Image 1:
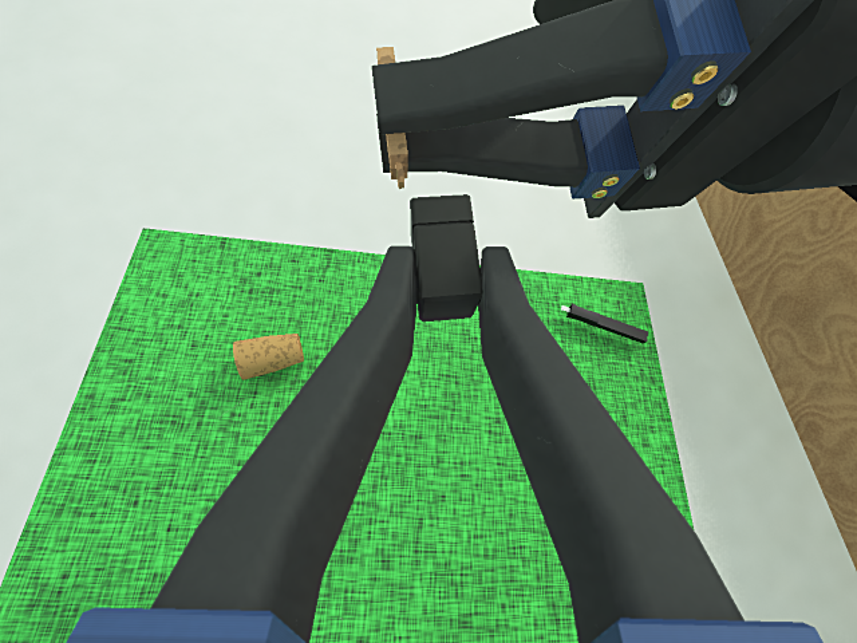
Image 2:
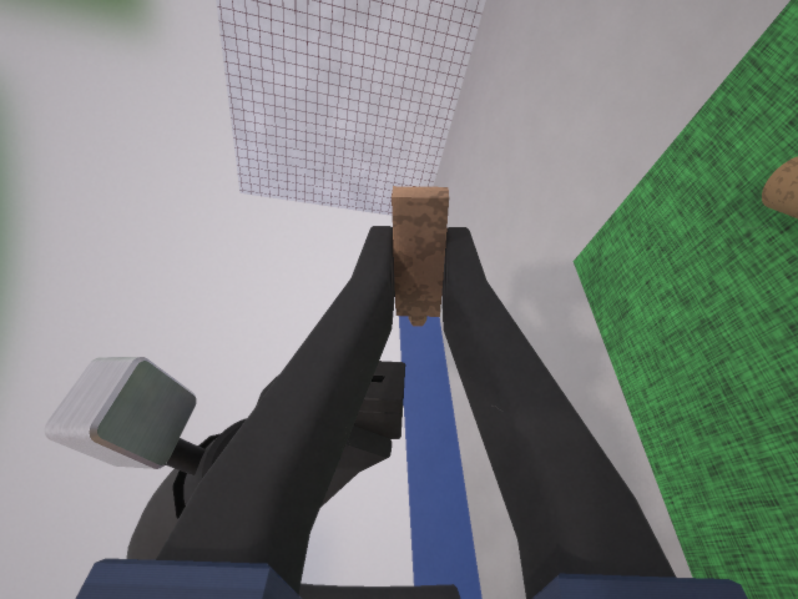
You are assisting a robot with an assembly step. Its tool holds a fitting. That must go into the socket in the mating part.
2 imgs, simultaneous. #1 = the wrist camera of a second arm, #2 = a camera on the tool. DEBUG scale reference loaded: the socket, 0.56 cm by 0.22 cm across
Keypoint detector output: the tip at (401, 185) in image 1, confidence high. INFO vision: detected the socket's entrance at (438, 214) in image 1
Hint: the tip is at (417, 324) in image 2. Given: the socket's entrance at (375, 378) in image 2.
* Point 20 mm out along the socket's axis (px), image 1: (429, 142)
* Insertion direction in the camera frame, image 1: [0.11, 0.97, -0.23]
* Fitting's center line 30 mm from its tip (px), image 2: (419, 228)
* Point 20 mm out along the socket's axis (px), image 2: (373, 333)
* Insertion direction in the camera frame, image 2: [-0.05, 0.70, 0.71]
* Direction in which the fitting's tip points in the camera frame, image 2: [0.00, 0.72, 0.69]
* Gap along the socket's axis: 0.0157 m
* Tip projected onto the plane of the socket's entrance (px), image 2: (414, 359)
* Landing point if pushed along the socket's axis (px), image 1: (406, 238)
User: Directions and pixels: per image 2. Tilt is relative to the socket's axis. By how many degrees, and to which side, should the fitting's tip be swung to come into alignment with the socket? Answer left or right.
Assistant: 3 degrees, left
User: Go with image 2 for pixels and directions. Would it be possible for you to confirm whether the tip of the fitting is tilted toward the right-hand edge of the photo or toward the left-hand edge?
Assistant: It is tilted toward the right-hand edge.
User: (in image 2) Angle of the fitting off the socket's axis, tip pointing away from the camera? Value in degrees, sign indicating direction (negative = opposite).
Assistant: -2
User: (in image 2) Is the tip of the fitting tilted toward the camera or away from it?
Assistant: toward
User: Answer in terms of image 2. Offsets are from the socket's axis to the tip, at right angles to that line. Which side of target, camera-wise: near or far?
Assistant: Far.
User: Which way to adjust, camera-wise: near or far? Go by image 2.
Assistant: Near.
